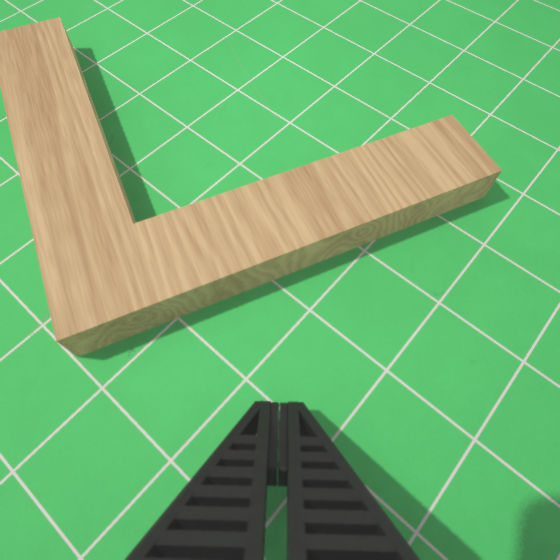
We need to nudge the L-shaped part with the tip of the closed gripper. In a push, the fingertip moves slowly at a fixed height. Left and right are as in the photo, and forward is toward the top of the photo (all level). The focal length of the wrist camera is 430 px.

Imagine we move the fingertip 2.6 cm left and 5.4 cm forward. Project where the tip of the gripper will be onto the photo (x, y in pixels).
(200, 242)

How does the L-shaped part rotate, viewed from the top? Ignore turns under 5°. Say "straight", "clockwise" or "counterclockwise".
straight

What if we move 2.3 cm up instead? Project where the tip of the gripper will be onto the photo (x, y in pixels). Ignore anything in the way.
(279, 389)
